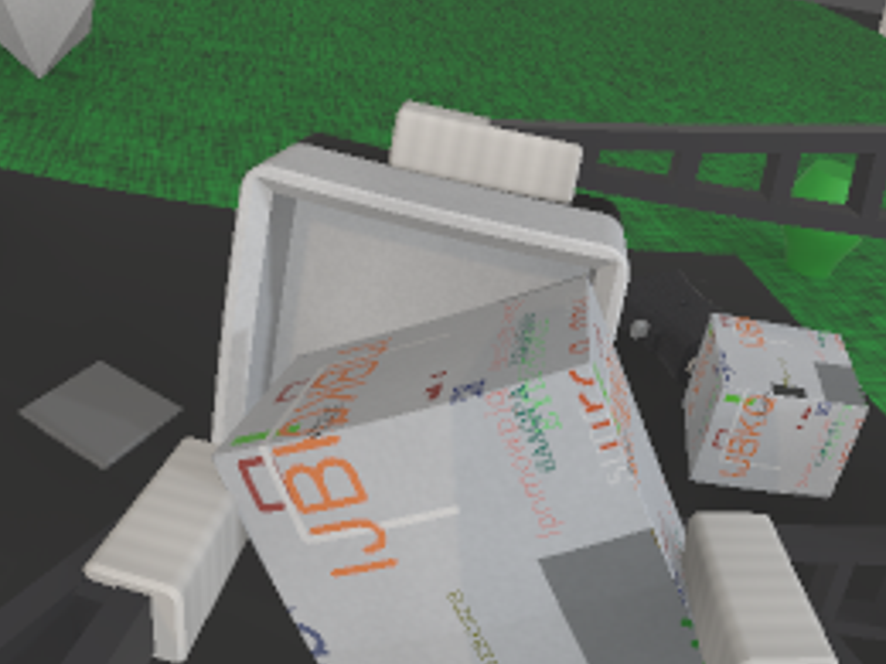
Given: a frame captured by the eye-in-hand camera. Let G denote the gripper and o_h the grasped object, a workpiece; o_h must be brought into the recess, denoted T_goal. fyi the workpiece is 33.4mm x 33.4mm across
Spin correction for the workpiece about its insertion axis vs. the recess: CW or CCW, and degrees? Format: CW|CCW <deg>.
CW 31
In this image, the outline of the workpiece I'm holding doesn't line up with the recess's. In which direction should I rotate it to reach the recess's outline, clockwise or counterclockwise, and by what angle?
Clockwise, 31°.
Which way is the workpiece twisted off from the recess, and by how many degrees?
Counterclockwise, 31°
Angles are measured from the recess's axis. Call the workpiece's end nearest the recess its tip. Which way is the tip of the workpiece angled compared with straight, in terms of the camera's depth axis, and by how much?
Away from the camera, 3°
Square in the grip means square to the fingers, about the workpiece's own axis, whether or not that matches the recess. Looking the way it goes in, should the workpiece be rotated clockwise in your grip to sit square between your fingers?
Yes
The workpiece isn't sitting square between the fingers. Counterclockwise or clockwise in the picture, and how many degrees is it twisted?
Counterclockwise, 27°
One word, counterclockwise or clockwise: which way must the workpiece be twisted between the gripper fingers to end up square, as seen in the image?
clockwise
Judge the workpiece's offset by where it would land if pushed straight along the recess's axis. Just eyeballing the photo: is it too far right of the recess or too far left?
It's too far right.
